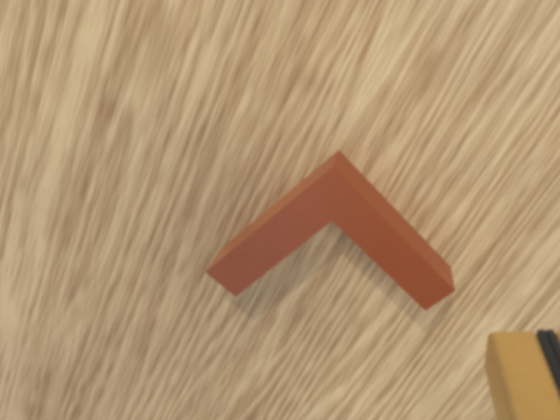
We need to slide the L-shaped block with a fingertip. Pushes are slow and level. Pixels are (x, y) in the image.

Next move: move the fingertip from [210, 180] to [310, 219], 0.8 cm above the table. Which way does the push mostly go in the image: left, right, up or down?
right

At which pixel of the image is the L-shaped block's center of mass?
[336, 234]

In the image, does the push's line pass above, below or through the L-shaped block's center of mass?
Through it

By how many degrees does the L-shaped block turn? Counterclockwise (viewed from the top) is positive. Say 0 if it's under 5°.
0
